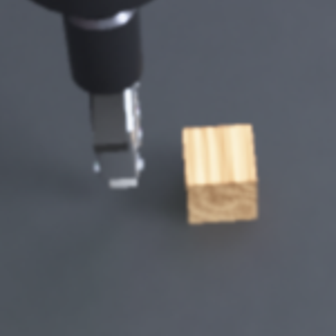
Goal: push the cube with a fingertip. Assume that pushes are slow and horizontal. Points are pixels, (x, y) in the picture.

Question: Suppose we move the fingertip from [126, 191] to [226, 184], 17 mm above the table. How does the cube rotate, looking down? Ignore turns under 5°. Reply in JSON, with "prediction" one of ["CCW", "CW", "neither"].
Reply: {"prediction": "CCW"}
